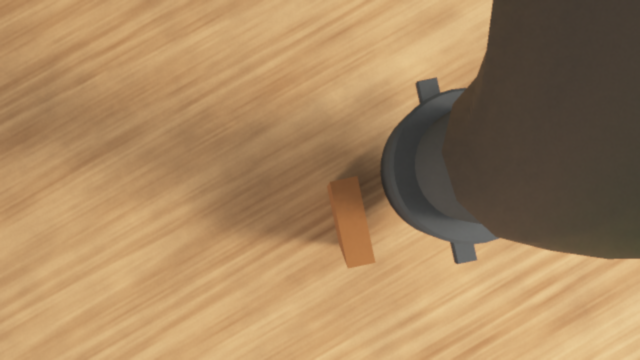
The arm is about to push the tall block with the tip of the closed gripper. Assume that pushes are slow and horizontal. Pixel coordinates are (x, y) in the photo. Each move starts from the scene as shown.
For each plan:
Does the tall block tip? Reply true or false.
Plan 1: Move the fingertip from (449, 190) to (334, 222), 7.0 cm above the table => true
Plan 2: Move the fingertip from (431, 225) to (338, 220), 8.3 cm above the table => true
